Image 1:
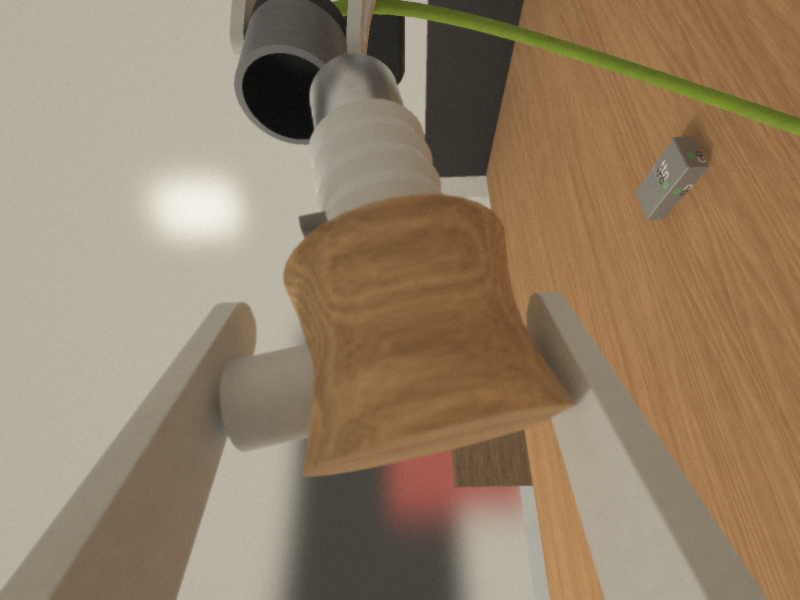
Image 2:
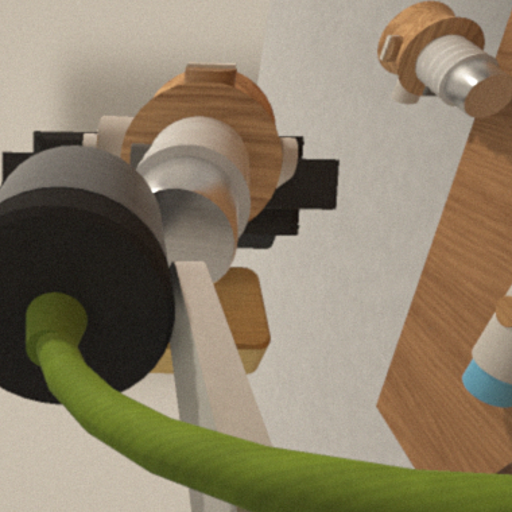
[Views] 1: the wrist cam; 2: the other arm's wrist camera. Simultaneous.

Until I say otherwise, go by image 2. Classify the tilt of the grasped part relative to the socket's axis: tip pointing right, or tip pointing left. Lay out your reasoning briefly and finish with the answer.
Tip at (174, 243)
50 mm back along its center line: (197, 164)
If it were straight, that would be at (158, 164)
The difference has a component of 38.7 px right
At about 3.92 px/mm, that's 38.7 / 3.92 = 9.9 mm
Its tail end leans asin(9.9 / 50) = 11° that way, so its tip points left
So: Left
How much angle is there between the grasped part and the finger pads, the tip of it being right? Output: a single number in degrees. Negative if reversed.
-11
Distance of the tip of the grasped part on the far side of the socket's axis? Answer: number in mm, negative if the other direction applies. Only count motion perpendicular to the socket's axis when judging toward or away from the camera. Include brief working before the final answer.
Image 2: tip at (174, 243), socket at (76, 229)
Image 1: tip at (354, 96), socket at (292, 101)
Let g be the gap along the axis, d the offset away from image 2's camera, and s the offset to the right in image 2
s ≈ 16.4 mm
In image 2 it looks 1.4 mm out along the axis: 0.4 g - 0.89 d + 0.23 s = 1.4
In image 1 it looks -5.2 mm out along the axis: 0.62 g - 0.73 d - 0.29 s = -5.2
Solving: g = 5.1 mm, d = 5.0 mm
So: +5.0
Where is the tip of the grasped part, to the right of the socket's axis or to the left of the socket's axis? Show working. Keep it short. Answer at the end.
Tip at (174, 243), socket at (76, 229)
Gap along the axis ≈ 5.0 mm
Pushed straight in, it lands at (176, 256)
Its miss has a component of 100.2 px right
Scale that way ≈ 6.11 px/mm
Offset = 100.2 / 6.11 = 16.4 mm
So: Right
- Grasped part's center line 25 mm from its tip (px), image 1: (373, 173)
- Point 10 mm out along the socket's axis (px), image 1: (287, 128)
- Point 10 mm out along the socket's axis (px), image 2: (81, 208)
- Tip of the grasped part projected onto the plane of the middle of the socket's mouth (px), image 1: (354, 82)
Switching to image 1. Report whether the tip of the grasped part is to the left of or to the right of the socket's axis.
Right
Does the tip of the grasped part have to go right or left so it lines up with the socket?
Left
